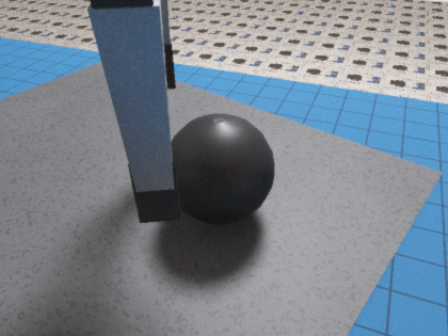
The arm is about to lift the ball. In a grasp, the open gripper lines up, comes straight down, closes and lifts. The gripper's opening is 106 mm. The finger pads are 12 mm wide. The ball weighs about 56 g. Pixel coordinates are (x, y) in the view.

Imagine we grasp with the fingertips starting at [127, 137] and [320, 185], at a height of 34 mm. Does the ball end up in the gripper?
Yes
